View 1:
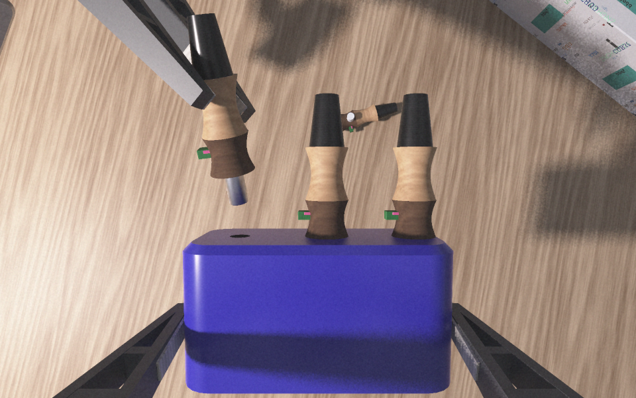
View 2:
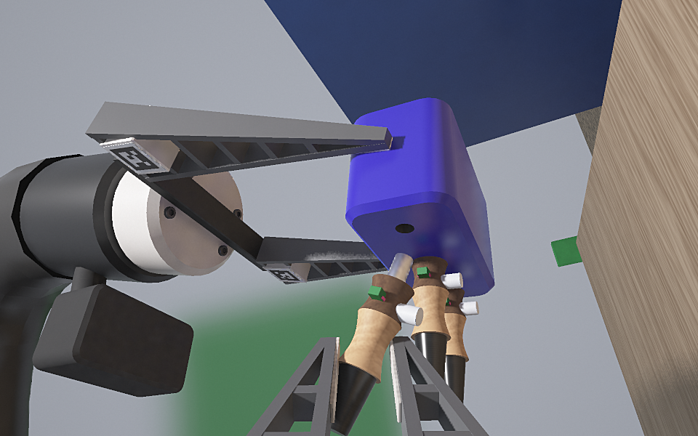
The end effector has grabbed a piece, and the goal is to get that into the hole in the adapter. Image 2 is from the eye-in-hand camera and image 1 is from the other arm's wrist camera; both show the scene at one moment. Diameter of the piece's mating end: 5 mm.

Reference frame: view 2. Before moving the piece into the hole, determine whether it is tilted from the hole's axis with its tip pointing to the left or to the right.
right

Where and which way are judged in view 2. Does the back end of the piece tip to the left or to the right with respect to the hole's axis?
left

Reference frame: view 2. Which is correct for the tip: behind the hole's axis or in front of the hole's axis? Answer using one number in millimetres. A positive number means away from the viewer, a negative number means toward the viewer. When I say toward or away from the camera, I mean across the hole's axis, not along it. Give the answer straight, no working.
-0.1

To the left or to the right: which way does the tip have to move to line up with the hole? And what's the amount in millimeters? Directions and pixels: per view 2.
0.0 mm
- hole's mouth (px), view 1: (240, 236)
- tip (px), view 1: (239, 202)
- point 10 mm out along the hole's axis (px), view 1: (239, 198)
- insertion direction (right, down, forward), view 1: [0.00, 1.00, 0.07]
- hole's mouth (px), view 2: (404, 228)
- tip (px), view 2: (404, 257)
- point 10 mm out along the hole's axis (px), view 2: (404, 260)
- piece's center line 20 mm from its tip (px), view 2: (377, 325)
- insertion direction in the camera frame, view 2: [0.07, -0.85, 0.53]
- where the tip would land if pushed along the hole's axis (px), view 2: (404, 228)
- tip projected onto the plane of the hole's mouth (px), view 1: (239, 236)
